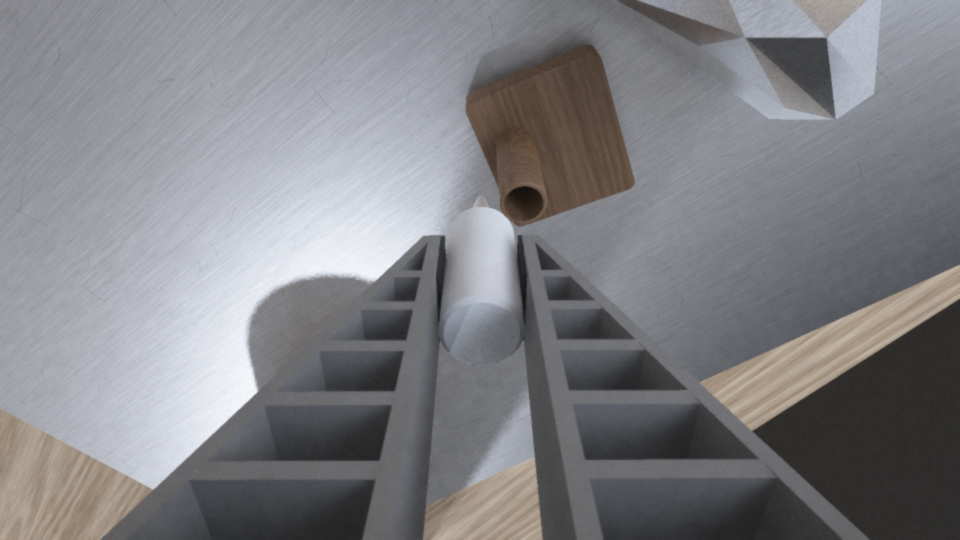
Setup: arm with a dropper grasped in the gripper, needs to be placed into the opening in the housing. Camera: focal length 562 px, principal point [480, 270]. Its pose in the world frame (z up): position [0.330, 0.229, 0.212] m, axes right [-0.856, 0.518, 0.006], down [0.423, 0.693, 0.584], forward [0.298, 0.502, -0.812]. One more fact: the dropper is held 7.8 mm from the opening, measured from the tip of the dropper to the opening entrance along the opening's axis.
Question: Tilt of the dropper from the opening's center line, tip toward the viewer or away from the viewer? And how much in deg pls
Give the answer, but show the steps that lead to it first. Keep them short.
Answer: If it were straight, the dropper would be seen about 29° from end-on
It's seen about 23° from end-on
Its back end leans 29 - 23 = 6° toward the viewer, so its tip points away from the viewer
Final answer: 6 deg away

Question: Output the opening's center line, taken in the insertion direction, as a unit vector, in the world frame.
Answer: [0.00, 0.00, -1.00]

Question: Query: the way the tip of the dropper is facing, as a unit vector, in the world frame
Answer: [0.05, 0.09, -1.00]

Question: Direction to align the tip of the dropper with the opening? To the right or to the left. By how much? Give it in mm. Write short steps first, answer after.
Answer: Tip at [481, 198], opening at [523, 203]
Gap along the axis ≈ 7.8 mm
Pushed straight in, it lands at [480, 186]
Its miss has a component of 41.3 px to the left
Scale that way ≈ 3.25 px/mm
Offset = 41.3 / 3.25 = 12.7 mm
Final answer: 12.7 mm right

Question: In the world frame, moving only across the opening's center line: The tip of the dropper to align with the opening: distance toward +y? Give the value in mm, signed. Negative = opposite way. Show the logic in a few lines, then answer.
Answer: Move to the right ≈ 12.7 mm, along [-0.90, 0.43, 0.00]
Move away from the viewer ≈ 7.3 mm, along [0.43, 0.90, 0.00]
y: 12.7 × 0.43 + 7.3 × 0.9 = 12.0 mm
Final answer: 12.0

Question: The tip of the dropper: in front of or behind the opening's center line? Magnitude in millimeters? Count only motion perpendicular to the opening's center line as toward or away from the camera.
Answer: 7.3 mm in front

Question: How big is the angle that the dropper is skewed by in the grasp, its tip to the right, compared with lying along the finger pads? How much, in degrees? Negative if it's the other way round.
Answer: 0
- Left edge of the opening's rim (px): [503, 205]
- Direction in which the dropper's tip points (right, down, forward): [0.00, -0.50, 0.86]
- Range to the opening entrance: 17.7 cm
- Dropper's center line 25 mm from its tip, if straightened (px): [481, 245]
